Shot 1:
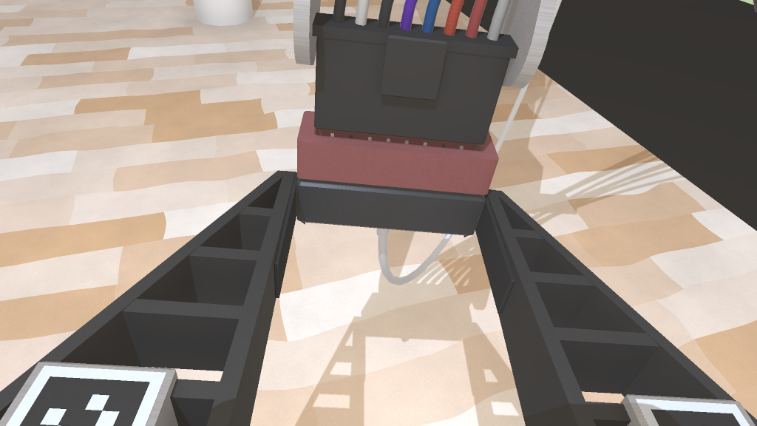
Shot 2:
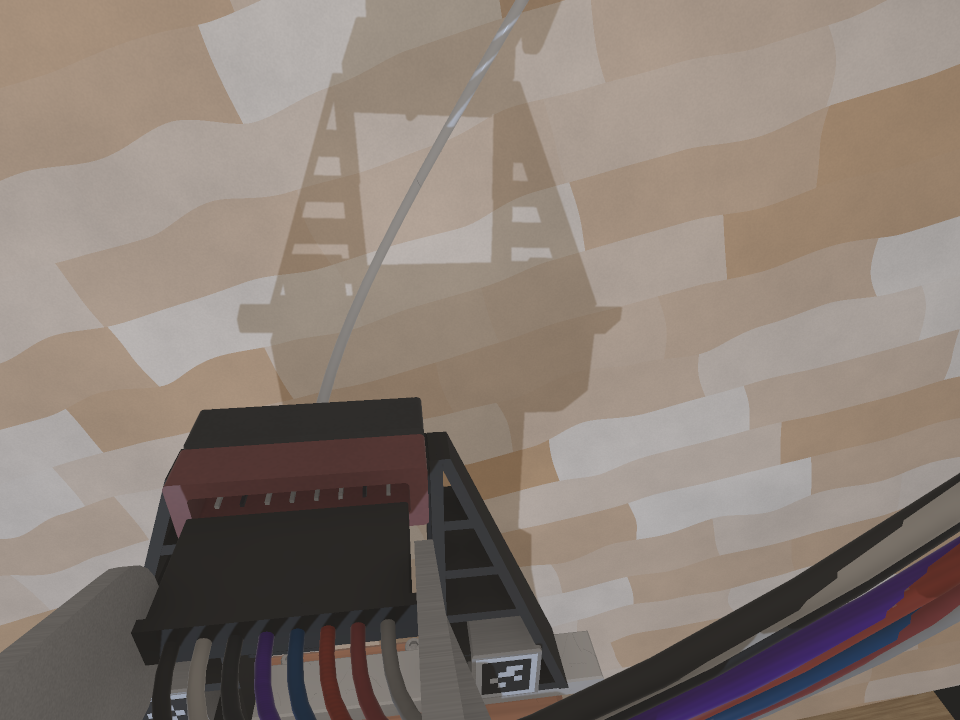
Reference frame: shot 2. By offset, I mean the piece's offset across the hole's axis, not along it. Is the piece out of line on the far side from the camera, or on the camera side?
On the far side from the camera, 1.7 mm.
